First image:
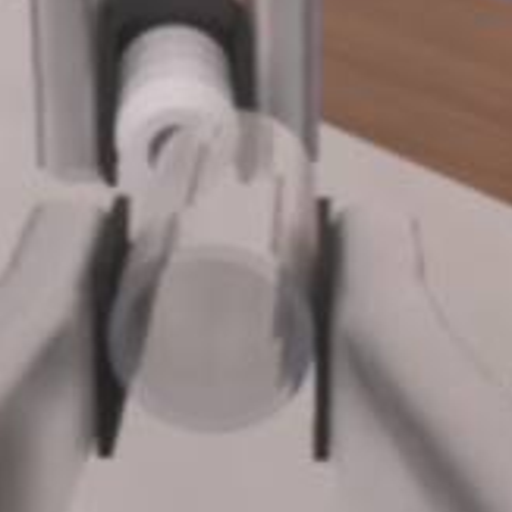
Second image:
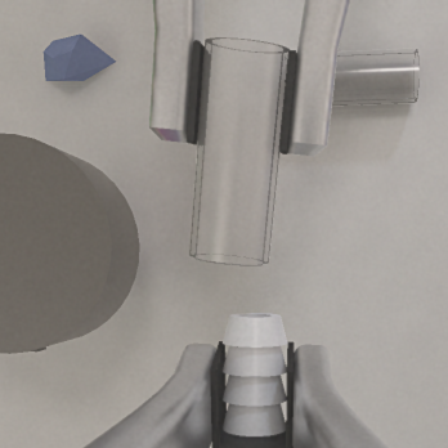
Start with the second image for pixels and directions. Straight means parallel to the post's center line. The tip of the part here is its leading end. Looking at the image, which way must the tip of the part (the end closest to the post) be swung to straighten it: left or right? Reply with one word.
right
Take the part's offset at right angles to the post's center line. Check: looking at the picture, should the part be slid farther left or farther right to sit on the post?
Farther right
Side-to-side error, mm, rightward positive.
-5 mm
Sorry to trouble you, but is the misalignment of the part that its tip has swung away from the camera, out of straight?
Yes
